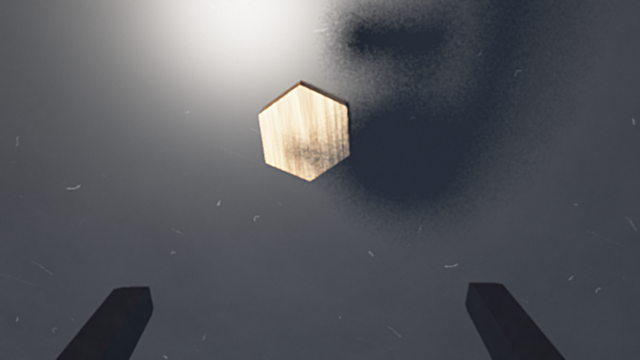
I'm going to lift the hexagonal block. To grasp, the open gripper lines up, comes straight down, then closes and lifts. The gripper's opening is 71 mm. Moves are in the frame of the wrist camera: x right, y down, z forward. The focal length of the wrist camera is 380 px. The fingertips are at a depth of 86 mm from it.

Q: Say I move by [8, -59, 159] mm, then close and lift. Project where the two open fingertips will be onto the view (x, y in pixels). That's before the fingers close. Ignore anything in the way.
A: [274, 129] and [384, 128]

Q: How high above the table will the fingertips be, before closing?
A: 12 mm

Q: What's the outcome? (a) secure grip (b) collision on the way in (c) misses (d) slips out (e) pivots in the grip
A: b

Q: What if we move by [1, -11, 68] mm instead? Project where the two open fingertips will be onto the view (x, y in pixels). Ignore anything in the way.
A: [230, 217] and [405, 215]

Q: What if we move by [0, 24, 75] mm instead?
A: [230, 300] and [398, 298]
